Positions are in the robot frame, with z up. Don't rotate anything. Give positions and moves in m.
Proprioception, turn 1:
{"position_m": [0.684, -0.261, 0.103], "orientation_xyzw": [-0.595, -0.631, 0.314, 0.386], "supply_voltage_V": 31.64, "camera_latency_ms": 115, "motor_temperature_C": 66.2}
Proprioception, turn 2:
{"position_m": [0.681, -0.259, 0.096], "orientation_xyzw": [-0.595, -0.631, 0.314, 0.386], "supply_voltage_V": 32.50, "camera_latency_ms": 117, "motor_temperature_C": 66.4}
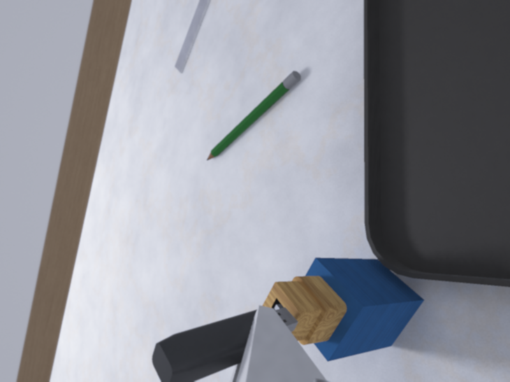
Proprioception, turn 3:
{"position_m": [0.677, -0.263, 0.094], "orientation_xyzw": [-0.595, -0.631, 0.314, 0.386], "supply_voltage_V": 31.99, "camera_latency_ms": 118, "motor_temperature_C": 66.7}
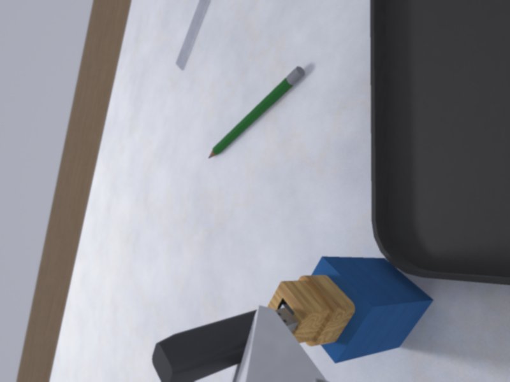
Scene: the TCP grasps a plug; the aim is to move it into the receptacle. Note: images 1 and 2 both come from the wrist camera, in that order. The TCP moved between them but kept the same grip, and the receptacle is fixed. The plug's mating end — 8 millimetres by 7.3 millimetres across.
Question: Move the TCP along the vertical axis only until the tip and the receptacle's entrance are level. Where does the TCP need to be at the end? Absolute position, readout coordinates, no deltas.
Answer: [0.677, -0.263, 0.093]

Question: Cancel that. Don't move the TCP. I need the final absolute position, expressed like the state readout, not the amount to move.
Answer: [0.677, -0.263, 0.094]

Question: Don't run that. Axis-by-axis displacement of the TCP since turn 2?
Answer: [-0.004, -0.004, -0.002]

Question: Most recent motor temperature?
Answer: 66.7 C
